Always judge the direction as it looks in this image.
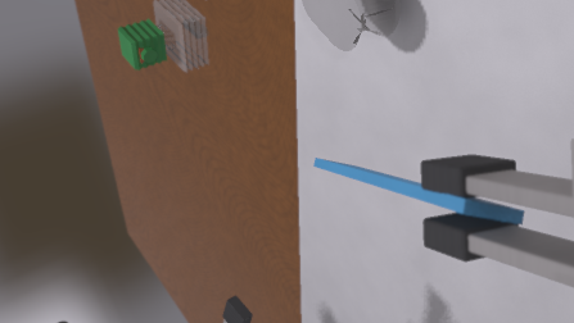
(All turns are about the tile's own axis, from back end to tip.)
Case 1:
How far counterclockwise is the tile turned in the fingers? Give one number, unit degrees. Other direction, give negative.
-15.6
